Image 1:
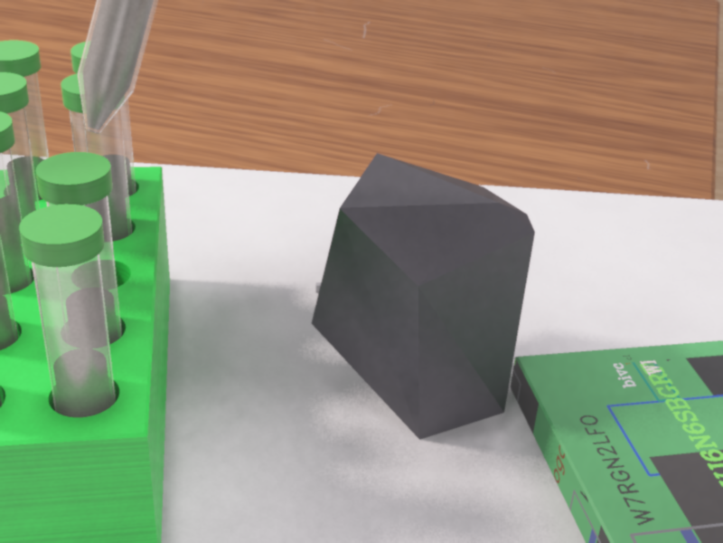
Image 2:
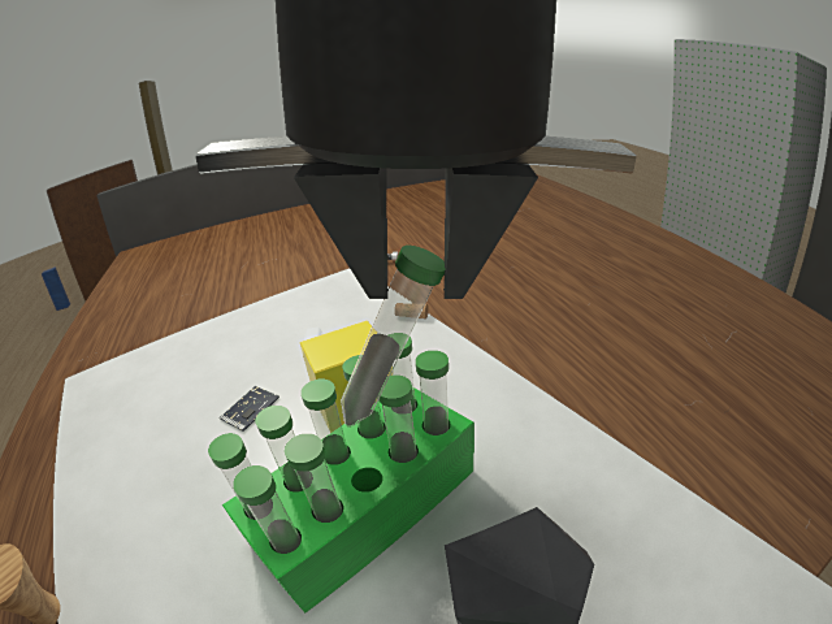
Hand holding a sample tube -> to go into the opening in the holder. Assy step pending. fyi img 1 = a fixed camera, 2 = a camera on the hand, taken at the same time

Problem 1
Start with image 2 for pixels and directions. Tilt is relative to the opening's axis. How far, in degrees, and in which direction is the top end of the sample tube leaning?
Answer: 26° to the right

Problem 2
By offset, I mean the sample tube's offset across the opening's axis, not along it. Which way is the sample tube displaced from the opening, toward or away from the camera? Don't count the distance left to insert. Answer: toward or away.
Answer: toward

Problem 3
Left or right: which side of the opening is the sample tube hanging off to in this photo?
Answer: left

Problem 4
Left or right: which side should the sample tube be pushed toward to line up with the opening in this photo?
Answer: right
